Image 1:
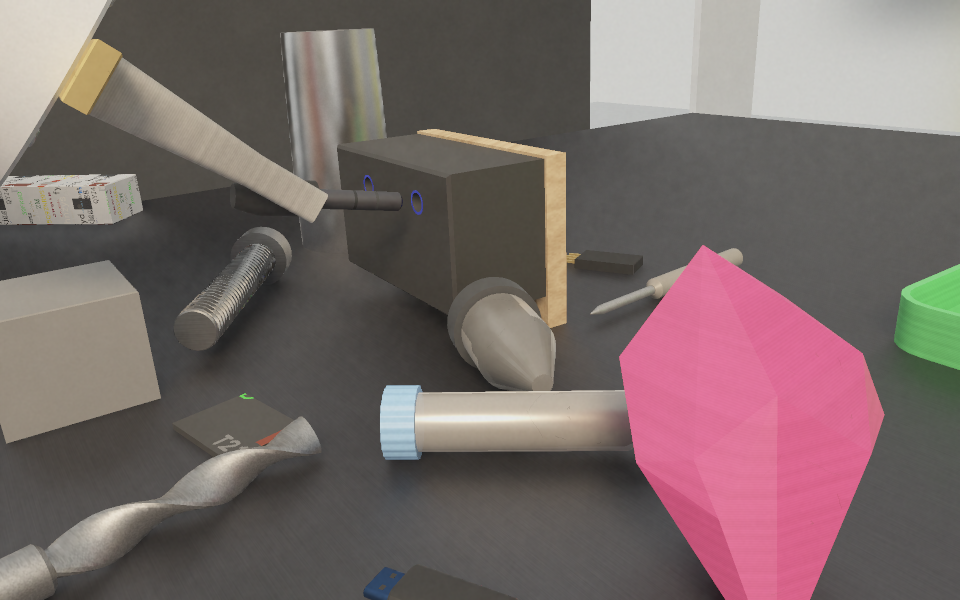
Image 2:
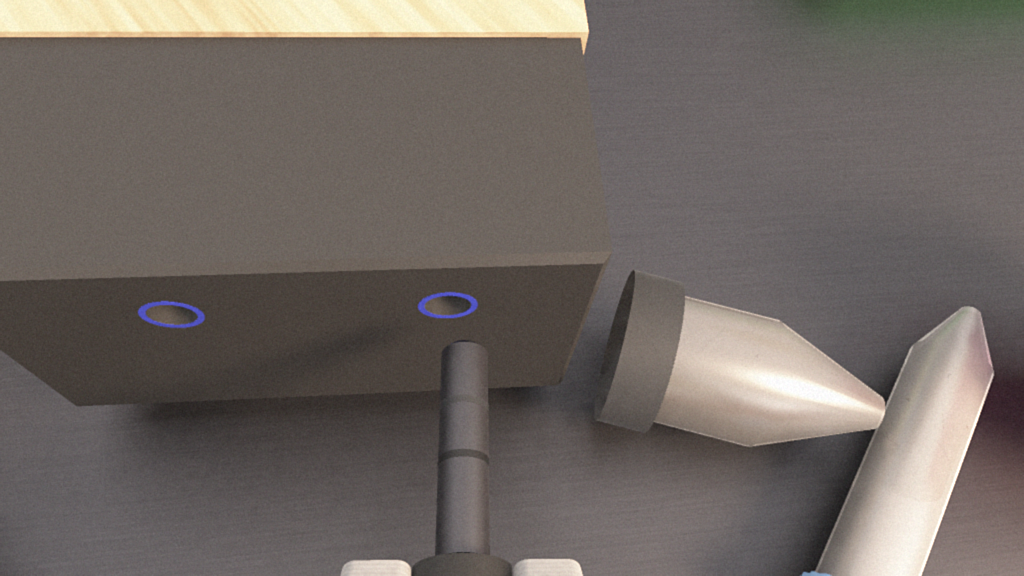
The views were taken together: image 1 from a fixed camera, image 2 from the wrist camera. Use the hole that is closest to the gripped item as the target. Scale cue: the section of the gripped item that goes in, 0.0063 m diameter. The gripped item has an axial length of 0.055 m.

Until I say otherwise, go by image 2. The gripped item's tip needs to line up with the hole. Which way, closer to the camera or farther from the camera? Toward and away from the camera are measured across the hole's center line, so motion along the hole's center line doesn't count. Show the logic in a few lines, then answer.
Image 2: tip at [464, 348], hole at [447, 305]
Image 1: tip at [400, 201], hole at [416, 202]
Let g be the gap along the axis, d the offset away from image 2's camera, and s the offset to the right in image 2
s ≈ 2.1 mm
In image 2 it looks 6.0 mm out along the axis: 0.9 g + 0.43 d = 6.0
In image 1 it looks -1.3 mm across the axis (down is positive): 0.97 d + 0.22 s = -1.3
Solving: g = 7.5 mm, d = -1.8 mm
Final answer: Farther
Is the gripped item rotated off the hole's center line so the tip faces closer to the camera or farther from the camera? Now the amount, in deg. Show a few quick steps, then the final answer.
If it were straight, the gripped item would be seen about 68° from end-on
It's seen about 57° from end-on
Its rear end leans 68 - 57 = 11° closer to the camera, so its tip points farther from the camera
Final answer: 11 deg farther
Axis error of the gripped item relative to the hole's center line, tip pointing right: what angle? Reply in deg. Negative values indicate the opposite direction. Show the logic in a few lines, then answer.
Tip at [464, 348]
20 mm back along its center line: [463, 486]
If it were straight, that would be at [471, 495]
The difference has a component of 8.4 px left
At about 8.06 px/mm, that's 8.4 / 8.06 = 1.0 mm
Its rear end leans asin(1.0 / 20) = 3° that way, so its tip points right
Final answer: +3
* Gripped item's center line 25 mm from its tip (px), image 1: [329, 199]
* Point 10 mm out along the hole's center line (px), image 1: [391, 207]
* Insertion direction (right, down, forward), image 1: [0.83, -0.23, 0.51]
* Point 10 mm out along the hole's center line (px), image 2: [450, 371]
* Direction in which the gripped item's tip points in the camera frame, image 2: [-0.03, -0.80, 0.60]
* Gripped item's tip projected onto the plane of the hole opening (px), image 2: [462, 299]
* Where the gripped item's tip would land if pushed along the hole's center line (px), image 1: [419, 198]
